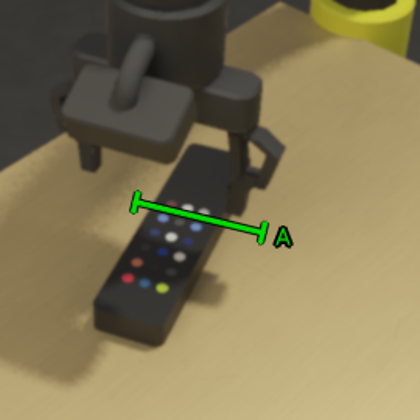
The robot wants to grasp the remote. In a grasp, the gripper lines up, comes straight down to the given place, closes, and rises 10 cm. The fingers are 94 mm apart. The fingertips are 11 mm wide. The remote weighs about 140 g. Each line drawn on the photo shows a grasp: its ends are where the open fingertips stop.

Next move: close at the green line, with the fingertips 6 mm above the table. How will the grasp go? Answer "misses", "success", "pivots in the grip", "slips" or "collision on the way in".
success
